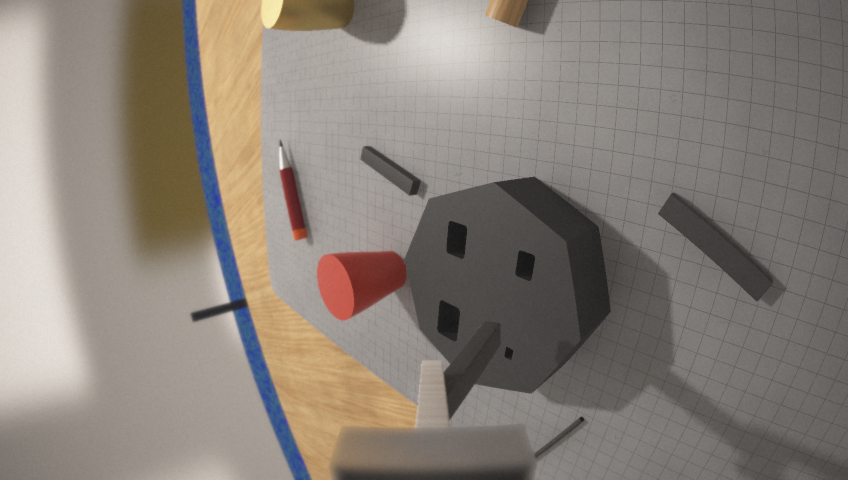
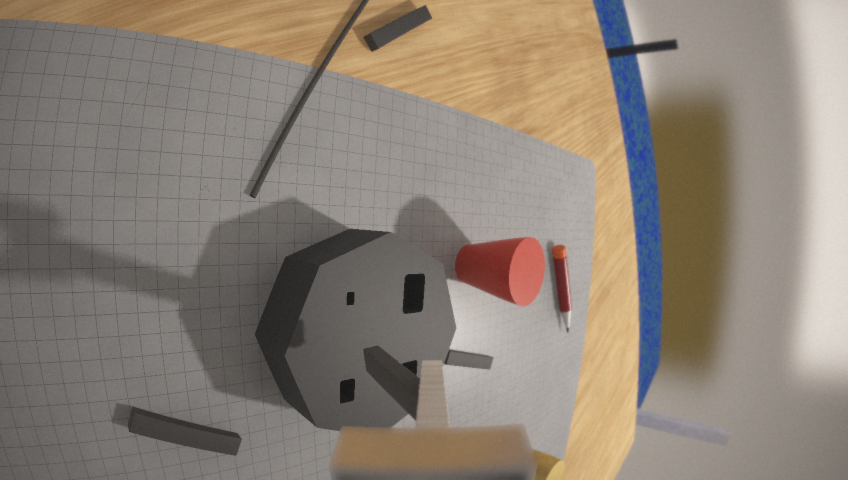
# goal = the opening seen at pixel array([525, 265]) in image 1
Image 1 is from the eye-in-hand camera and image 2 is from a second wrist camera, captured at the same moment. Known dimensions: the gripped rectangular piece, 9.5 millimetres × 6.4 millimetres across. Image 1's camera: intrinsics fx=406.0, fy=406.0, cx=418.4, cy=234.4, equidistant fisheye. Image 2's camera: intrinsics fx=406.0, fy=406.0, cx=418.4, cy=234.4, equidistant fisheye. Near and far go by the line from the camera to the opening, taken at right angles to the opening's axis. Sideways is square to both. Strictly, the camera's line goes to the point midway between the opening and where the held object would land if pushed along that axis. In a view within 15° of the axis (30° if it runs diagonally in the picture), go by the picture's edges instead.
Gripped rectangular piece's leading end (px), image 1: [492, 333]
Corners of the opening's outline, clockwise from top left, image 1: [518, 249], [535, 255], [531, 281], [514, 275]
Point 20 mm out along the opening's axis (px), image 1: [494, 279]
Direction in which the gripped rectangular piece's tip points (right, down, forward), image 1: [0.48, -0.27, 0.84]
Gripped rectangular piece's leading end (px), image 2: [372, 358]
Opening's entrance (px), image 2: [347, 391]
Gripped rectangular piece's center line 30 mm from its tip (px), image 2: [404, 387]
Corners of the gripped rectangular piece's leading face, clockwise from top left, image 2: [362, 348], [378, 345], [381, 367], [366, 371]
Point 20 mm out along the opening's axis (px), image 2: [376, 408]
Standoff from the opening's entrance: 19 mm
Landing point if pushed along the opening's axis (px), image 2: [344, 345]
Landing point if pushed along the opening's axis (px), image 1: [520, 316]
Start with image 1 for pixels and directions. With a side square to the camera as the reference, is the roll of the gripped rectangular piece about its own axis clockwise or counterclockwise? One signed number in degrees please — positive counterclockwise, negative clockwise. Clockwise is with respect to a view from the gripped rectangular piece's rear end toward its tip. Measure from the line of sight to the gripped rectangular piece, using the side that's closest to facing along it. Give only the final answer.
+31.9
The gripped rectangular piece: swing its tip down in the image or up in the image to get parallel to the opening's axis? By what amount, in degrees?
Down, 12.8°
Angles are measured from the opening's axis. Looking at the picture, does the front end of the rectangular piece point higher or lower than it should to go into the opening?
higher
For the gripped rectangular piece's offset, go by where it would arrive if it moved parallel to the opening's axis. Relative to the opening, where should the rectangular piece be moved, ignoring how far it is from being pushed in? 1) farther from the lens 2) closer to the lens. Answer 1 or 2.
2
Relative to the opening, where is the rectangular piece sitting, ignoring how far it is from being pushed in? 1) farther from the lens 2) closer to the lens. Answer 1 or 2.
1
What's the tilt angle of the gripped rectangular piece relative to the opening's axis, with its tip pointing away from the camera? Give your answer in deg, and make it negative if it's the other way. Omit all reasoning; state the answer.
+12.6
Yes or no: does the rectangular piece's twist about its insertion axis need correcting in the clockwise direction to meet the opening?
Yes
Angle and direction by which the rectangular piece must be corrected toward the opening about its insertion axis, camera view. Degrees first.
10.1° clockwise
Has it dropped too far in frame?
Yes
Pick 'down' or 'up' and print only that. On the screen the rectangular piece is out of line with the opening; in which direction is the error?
down
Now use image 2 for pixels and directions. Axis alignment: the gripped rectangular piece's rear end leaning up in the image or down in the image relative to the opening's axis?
Down
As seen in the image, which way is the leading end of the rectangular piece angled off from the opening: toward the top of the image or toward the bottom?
top
